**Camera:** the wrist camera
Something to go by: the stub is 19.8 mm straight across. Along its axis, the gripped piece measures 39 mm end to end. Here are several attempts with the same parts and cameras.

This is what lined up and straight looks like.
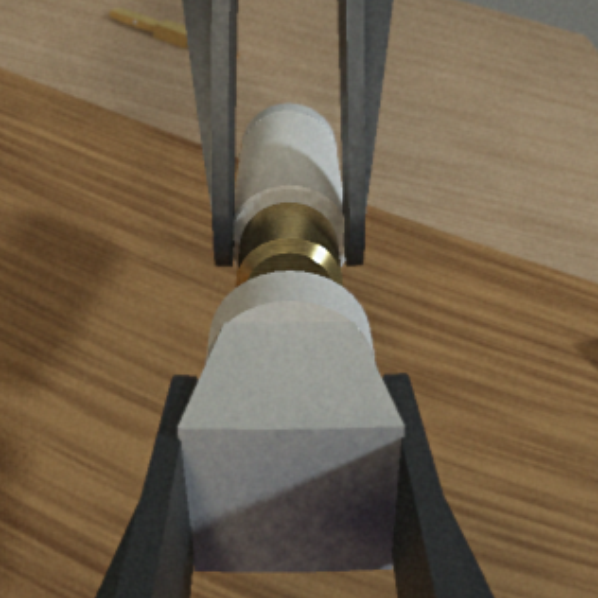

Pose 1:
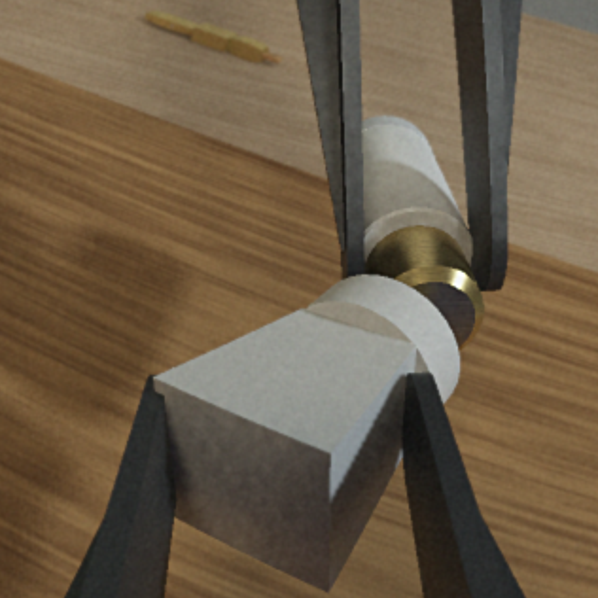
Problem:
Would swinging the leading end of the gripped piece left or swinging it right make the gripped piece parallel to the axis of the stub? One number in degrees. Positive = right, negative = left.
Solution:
-33
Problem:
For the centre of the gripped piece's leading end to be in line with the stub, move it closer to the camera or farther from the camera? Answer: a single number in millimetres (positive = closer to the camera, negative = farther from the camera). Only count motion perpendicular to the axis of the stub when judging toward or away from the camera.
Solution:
-2.1
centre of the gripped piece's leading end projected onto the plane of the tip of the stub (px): [381, 323]
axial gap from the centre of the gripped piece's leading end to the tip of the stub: 7.3 mm

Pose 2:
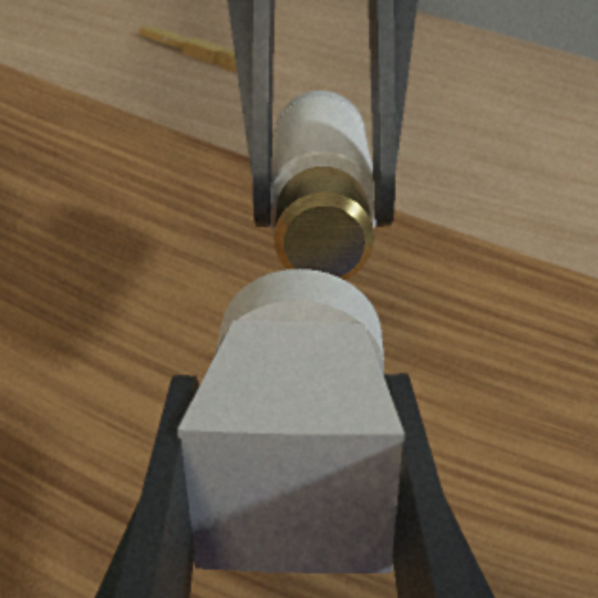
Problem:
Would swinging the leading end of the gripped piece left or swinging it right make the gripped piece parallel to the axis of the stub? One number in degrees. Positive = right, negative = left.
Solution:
-1
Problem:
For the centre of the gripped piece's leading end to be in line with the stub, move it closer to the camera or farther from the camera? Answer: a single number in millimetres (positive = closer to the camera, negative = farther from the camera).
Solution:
4.3
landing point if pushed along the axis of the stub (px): [301, 263]
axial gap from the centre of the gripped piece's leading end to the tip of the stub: 28.9 mm

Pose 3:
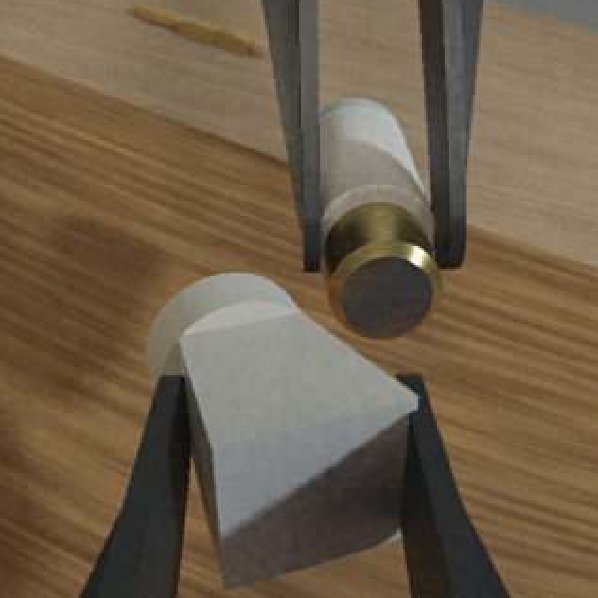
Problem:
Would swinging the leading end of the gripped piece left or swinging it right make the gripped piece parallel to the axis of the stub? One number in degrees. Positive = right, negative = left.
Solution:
21
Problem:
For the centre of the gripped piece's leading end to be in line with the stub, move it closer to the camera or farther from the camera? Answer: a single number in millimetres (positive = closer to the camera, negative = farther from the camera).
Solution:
3.2
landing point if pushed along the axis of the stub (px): [226, 320]
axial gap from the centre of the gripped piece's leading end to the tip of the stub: 7.1 mm

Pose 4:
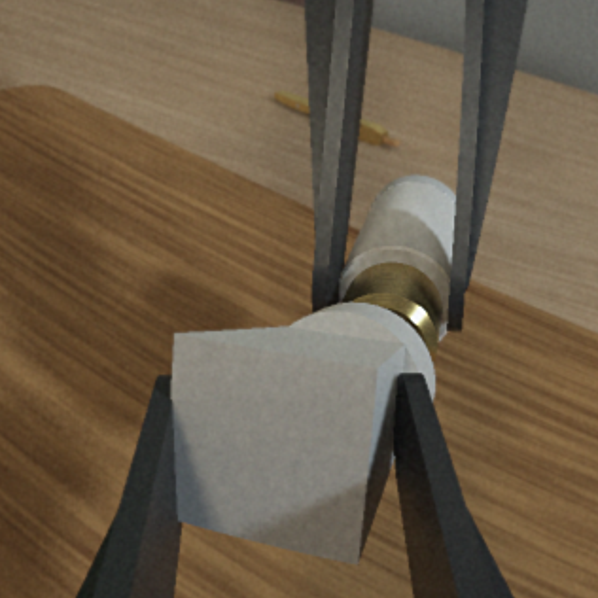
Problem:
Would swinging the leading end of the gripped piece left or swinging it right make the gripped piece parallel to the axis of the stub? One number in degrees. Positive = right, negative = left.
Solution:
-12
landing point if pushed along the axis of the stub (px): [367, 346]
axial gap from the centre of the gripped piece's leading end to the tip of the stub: 12.8 mm
